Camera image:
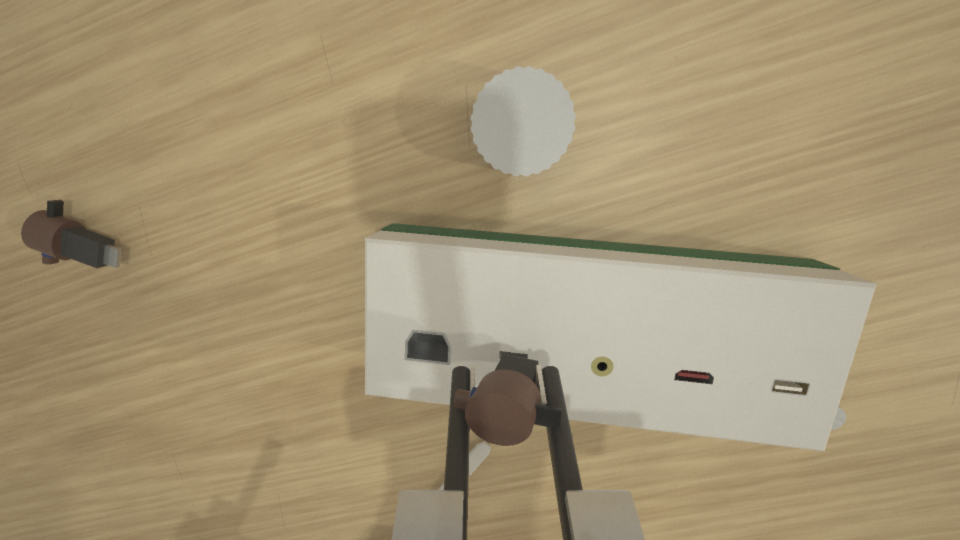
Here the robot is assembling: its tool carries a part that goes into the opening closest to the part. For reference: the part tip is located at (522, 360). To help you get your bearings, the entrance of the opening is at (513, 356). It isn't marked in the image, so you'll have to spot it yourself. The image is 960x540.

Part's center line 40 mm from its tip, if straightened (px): (520, 419)

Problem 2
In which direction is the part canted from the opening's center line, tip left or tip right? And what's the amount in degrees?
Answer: Right, 9°

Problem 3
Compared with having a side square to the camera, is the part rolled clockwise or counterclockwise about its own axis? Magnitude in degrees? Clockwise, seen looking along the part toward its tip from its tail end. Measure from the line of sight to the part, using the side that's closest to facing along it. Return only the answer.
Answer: Counterclockwise, 16°
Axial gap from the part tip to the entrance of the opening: 2.2 mm

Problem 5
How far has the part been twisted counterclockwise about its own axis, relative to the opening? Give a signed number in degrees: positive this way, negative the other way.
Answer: +1
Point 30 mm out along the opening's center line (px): (509, 396)
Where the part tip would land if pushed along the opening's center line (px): (523, 357)
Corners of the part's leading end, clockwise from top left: (511, 355), (535, 359), (534, 364), (510, 360)
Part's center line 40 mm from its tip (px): (500, 415)

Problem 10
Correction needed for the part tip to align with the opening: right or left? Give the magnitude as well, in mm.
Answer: Left, 3.8 mm
